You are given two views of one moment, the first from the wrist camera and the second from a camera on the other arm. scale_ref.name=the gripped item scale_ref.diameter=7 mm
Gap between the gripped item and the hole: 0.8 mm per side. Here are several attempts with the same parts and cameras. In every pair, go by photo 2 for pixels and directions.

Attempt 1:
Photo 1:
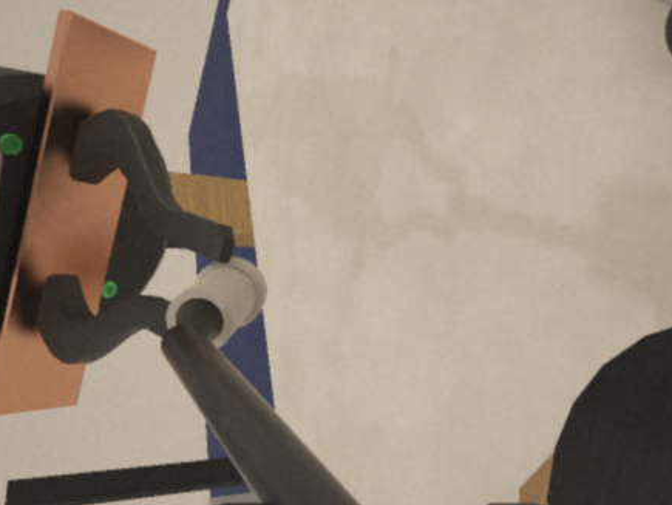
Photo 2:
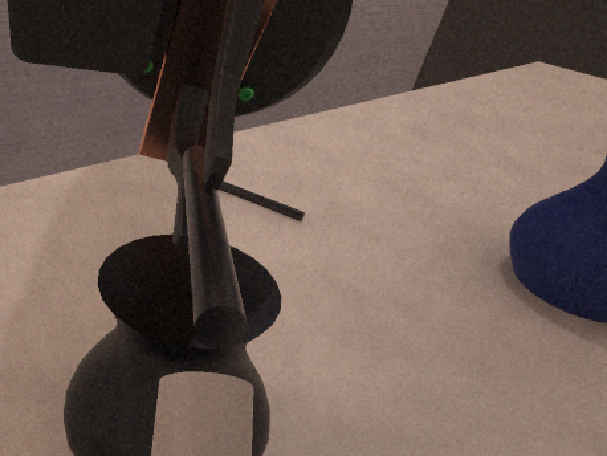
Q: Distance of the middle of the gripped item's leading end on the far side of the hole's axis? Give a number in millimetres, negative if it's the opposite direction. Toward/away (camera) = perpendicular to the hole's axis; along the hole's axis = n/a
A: +0.1

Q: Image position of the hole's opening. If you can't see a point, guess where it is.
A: (206, 386)

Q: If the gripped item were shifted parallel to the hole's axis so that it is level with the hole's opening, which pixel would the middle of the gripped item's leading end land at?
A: (217, 387)

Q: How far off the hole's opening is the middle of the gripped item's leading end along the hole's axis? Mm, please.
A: 8.0 mm

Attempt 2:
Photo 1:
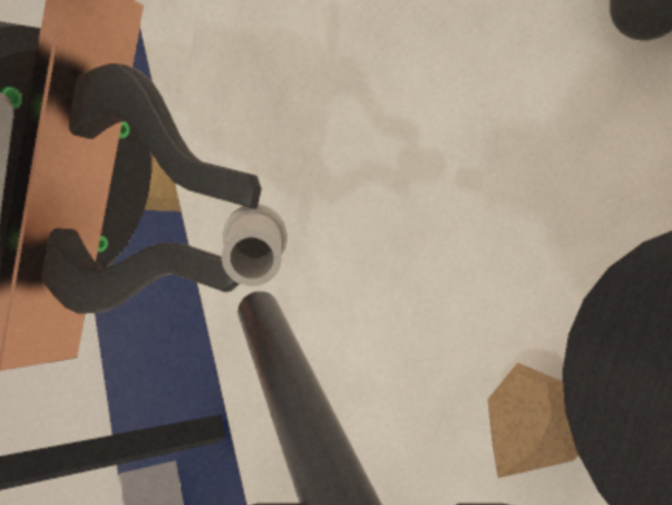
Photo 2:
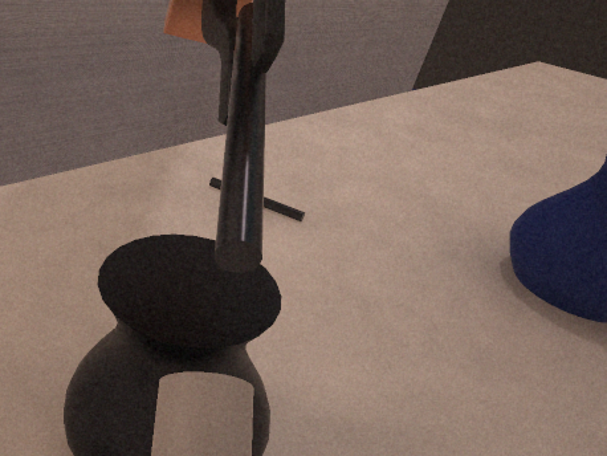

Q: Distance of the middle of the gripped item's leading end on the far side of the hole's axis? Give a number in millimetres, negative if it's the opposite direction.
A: +2.7

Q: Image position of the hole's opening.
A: (206, 386)

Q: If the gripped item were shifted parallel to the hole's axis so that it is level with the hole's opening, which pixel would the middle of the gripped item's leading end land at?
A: (231, 393)

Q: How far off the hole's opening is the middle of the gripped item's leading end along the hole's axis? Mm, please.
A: 20.3 mm

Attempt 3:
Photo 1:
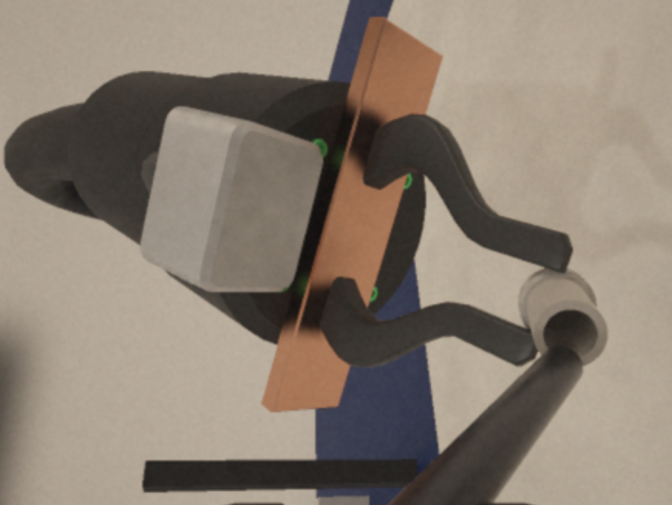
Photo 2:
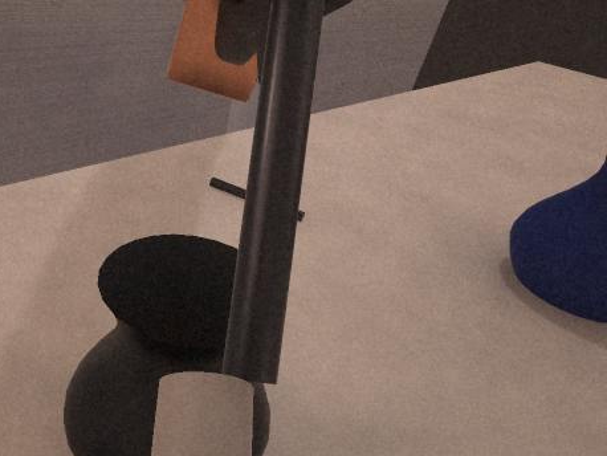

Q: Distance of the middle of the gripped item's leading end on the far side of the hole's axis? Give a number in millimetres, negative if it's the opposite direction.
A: +0.5

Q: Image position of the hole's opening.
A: (206, 386)

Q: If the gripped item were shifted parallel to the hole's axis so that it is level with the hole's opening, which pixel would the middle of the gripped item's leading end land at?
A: (248, 390)

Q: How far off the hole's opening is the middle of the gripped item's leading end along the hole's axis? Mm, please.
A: 1.3 mm

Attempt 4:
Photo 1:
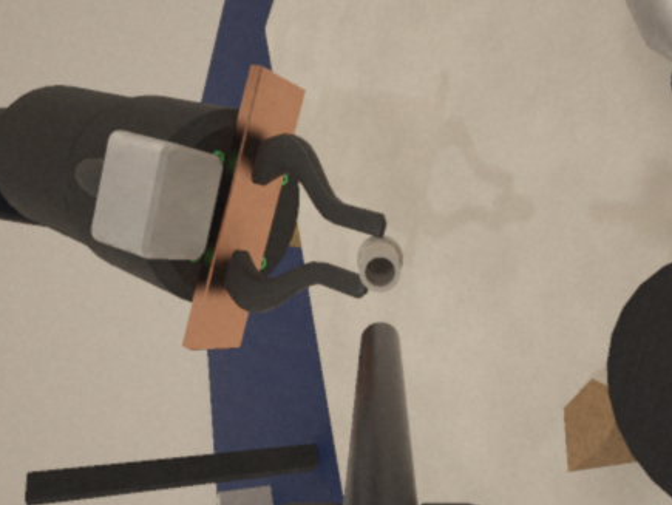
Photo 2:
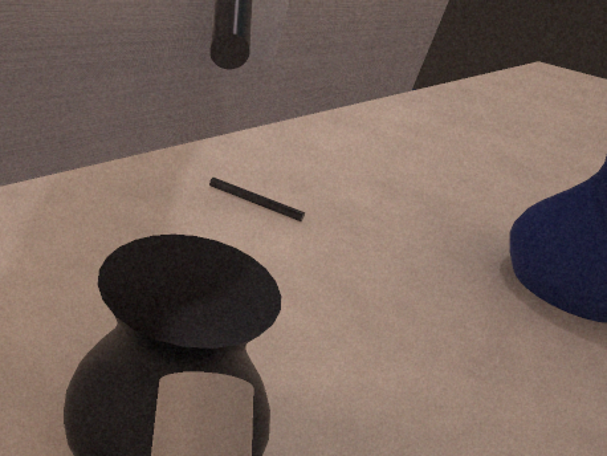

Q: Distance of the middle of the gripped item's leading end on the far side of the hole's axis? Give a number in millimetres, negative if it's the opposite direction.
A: 0.0

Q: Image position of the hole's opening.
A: (206, 386)

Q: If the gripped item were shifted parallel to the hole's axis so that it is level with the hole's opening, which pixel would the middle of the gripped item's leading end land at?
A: (206, 386)

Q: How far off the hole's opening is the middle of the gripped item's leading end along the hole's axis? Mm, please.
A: 59.8 mm

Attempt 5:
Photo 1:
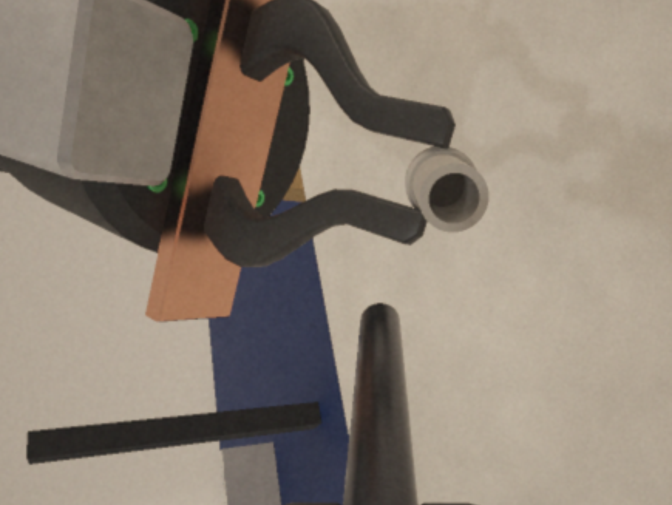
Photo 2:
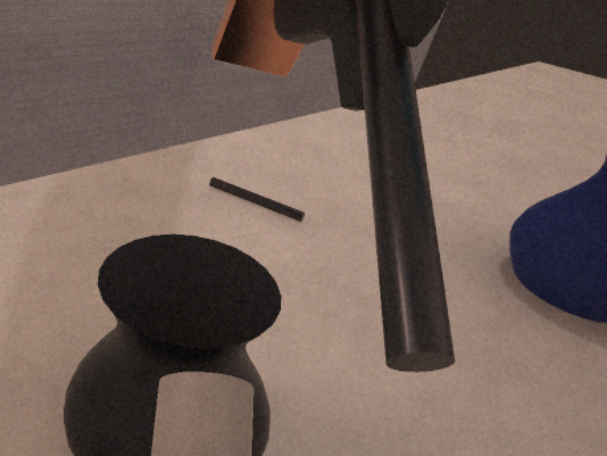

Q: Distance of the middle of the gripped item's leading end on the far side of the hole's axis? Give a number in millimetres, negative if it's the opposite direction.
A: -0.9

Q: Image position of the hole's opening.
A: (206, 386)

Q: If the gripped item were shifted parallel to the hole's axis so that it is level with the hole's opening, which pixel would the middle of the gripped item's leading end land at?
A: (422, 388)

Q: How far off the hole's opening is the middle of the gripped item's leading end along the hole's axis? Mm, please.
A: 3.0 mm
